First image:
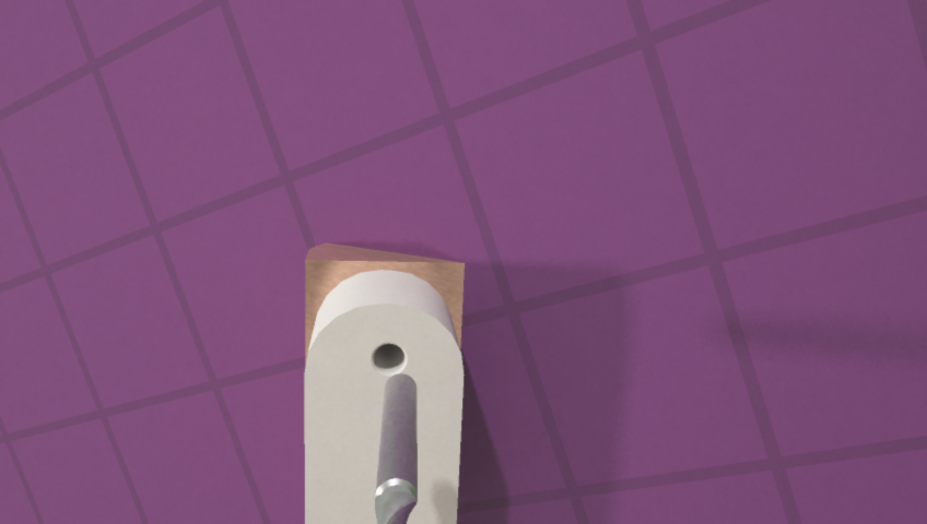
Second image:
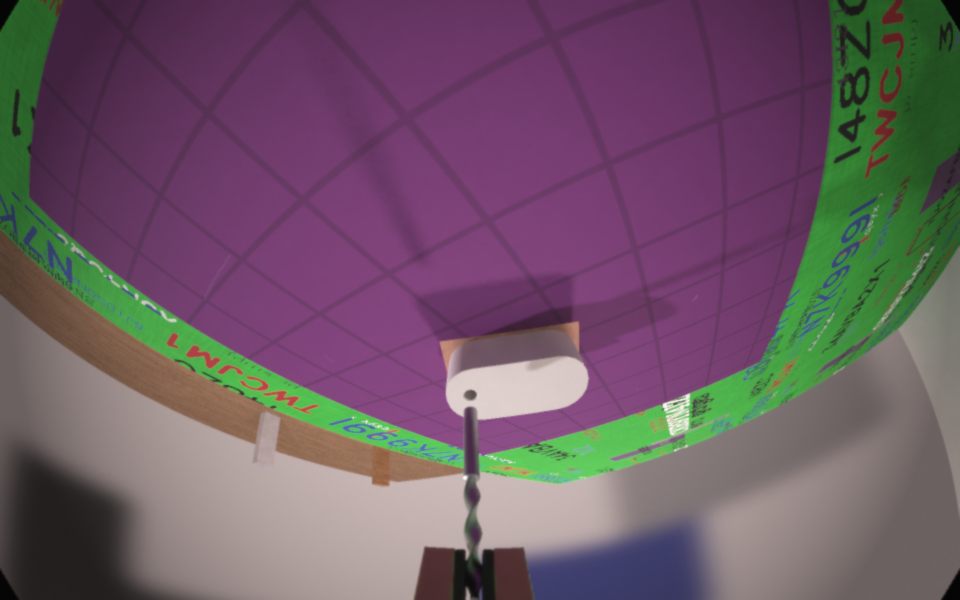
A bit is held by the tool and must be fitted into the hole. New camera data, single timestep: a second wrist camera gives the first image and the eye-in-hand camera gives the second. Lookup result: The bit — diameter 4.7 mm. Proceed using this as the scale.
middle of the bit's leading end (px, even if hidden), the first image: [400, 387]
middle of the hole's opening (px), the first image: [389, 359]
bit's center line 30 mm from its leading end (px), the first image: [396, 503]
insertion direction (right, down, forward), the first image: [-0.10, -0.26, 0.96]
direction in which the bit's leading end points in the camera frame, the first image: [-0.06, -0.27, 0.96]
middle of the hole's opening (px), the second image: [470, 395]
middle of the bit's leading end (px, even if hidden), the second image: [470, 410]
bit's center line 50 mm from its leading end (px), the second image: [473, 545]
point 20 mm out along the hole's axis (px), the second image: [469, 434]
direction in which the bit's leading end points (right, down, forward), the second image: [-0.03, -0.44, 0.90]
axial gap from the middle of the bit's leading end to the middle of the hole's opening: 10.0 mm
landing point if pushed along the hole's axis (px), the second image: [470, 392]
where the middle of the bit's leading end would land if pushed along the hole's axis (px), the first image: [399, 361]

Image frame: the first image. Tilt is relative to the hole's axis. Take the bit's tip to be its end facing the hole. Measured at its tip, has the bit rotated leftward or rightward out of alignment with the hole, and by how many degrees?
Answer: Rightward, 2.4°

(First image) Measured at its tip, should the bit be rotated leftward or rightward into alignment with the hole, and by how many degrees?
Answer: Leftward, 2.4°

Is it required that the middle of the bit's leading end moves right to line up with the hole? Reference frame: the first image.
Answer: no

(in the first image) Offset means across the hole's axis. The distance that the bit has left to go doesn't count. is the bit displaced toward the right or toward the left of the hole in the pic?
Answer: toward the right

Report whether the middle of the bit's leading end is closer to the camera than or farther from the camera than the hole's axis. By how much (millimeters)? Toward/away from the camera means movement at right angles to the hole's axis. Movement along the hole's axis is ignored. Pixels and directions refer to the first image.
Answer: farther, 0.4 mm

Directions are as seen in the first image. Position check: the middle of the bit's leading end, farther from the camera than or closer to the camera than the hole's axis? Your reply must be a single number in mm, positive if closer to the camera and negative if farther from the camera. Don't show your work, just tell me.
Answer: -0.4

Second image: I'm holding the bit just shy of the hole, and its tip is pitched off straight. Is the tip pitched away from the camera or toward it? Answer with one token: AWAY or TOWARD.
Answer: TOWARD

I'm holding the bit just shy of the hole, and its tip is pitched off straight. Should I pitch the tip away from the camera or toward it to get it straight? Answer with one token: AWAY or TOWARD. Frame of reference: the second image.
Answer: AWAY

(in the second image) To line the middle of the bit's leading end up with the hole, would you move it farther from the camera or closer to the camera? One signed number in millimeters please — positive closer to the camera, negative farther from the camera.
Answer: -1.6

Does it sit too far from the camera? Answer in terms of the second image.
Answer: No.
